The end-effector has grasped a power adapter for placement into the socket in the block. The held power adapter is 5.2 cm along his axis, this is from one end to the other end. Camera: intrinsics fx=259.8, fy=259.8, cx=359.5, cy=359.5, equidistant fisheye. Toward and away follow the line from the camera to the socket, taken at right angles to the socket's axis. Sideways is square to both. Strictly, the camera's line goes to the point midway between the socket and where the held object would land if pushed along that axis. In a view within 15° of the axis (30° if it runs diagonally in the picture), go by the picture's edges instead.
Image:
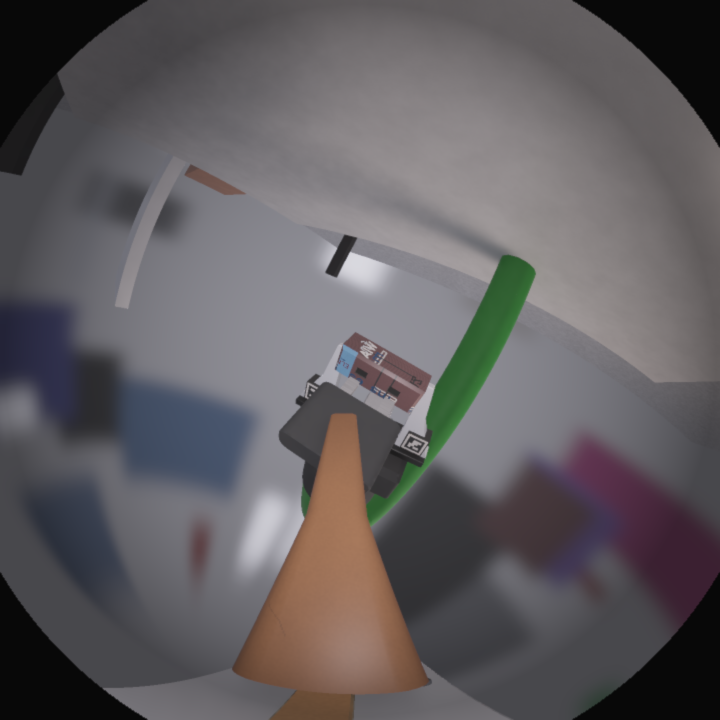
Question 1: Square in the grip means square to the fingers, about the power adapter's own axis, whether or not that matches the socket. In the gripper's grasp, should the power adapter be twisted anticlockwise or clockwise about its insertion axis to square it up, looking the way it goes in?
Anticlockwise

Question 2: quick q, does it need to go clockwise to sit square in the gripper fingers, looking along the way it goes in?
no

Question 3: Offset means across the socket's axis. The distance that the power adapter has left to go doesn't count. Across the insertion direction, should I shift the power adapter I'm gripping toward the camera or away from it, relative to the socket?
I should shift it away from the camera.

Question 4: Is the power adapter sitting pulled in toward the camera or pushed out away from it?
Pulled in toward the camera, 3.6 mm.
